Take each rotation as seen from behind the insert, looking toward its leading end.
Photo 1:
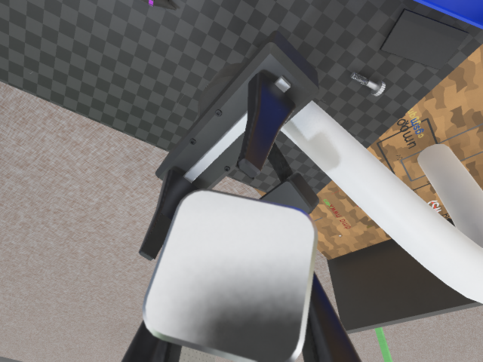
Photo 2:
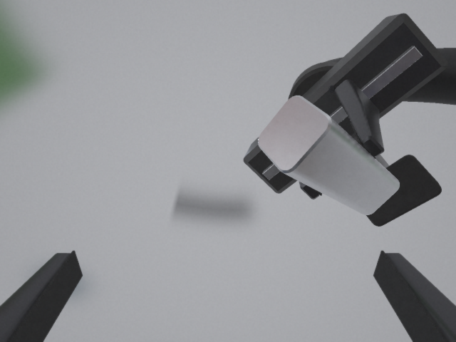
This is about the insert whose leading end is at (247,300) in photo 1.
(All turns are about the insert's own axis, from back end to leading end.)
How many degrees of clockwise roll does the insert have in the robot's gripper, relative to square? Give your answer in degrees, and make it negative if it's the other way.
14
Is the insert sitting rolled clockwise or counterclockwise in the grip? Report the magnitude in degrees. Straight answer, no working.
Clockwise, 14°
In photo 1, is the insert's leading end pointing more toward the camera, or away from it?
Away
